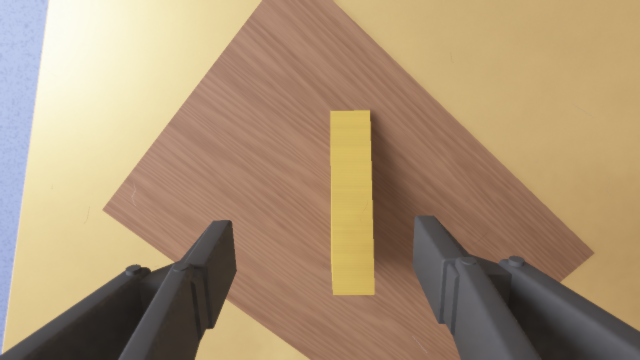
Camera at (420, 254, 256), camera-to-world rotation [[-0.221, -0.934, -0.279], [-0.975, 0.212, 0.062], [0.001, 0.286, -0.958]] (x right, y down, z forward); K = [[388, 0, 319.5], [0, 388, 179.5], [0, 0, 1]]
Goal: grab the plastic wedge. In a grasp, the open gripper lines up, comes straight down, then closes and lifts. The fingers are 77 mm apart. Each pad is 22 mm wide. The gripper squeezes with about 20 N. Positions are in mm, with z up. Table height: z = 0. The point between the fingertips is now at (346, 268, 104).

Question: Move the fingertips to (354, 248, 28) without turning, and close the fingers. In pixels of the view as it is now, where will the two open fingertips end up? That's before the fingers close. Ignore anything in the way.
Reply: (288, 172) and (414, 169)

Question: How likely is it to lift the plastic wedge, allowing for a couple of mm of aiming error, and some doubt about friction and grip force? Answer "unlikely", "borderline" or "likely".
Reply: unlikely

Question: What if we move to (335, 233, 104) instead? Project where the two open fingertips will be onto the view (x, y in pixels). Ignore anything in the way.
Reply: (321, 253) and (498, 249)

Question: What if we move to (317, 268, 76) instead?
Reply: (261, 273) and (409, 269)

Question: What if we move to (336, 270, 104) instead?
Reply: (238, 267) and (413, 263)

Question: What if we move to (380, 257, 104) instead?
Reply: (238, 167) and (428, 162)

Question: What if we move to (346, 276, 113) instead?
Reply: (211, 260) and (399, 256)

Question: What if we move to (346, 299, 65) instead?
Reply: (194, 225) and (339, 222)

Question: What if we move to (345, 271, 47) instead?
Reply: (251, 205) and (385, 202)

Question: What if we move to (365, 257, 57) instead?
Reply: (263, 171) and (408, 167)
